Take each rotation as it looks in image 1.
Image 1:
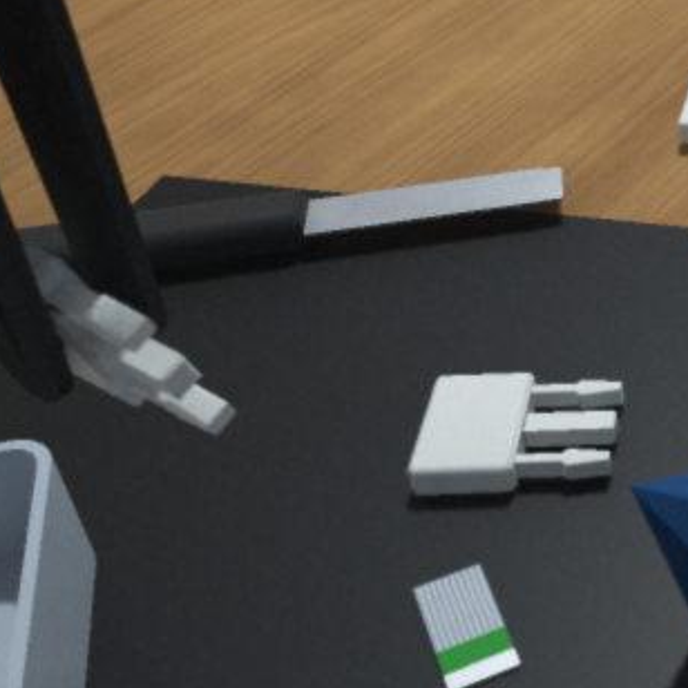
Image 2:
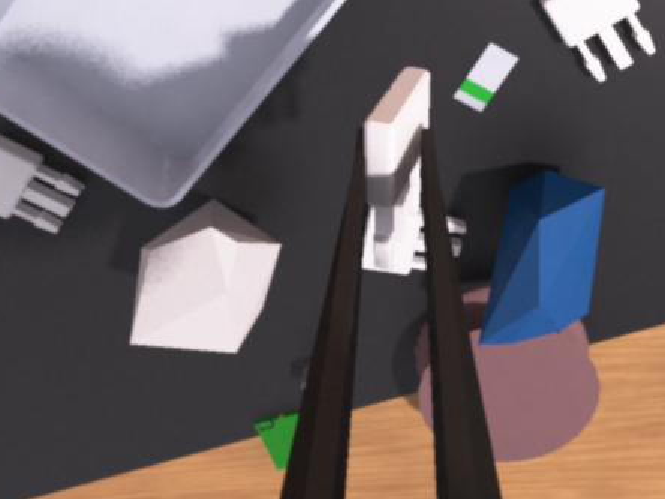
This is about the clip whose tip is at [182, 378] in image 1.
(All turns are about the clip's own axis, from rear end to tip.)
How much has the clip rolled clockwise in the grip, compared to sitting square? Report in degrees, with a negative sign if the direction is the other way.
-18.1
